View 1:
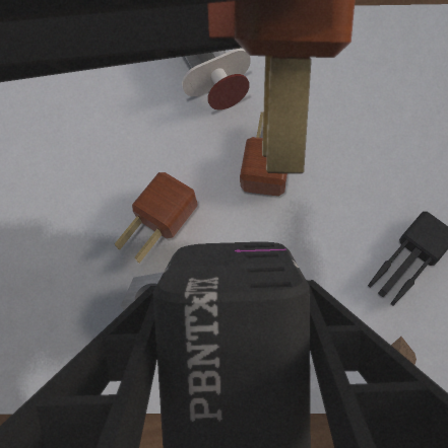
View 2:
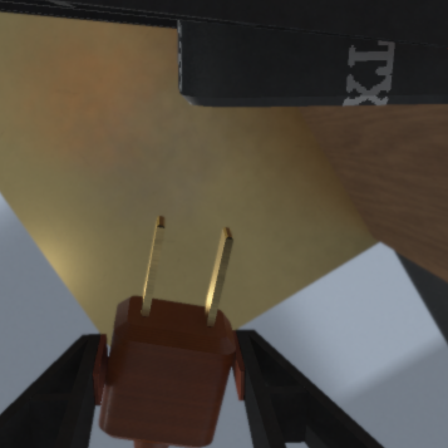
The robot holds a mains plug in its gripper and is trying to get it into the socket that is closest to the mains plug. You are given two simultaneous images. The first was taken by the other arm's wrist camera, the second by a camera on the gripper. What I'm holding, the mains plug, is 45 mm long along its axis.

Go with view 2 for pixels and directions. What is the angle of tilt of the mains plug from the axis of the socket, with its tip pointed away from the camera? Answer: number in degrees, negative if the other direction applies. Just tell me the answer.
-1.7
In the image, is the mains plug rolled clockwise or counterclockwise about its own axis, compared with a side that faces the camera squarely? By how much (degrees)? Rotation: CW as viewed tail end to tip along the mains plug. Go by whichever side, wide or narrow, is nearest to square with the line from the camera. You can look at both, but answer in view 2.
5.8 deg clockwise
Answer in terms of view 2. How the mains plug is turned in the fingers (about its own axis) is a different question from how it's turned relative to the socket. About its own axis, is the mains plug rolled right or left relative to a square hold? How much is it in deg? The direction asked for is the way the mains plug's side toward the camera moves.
0.3 deg left
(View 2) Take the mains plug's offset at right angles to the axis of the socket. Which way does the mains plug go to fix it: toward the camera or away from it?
Toward the camera, 1.6 mm.
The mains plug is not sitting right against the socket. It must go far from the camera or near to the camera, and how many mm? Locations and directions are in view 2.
Near to the camera, by 1.6 mm.
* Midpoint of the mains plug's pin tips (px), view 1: (281, 164)
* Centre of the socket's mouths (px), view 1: (267, 276)
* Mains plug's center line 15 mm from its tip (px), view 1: (285, 78)
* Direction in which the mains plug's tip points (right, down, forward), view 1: [-0.03, 0.93, 0.37]
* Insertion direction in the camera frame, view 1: [0.03, 0.98, 0.18]
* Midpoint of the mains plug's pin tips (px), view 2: (195, 226)
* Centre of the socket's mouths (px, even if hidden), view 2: (248, 95)
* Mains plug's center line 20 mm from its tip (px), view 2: (175, 321)
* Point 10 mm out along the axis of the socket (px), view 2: (247, 154)
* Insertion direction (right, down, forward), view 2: [-0.01, -0.94, -0.35]
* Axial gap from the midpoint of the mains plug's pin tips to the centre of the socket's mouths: 23.4 mm
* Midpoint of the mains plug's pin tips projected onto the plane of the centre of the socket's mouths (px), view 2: (193, 95)
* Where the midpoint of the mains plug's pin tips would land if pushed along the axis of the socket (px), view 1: (283, 288)
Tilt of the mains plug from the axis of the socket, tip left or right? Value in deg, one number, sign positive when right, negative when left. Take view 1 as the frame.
-3.5
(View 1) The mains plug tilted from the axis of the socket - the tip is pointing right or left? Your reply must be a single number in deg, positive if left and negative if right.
3.5
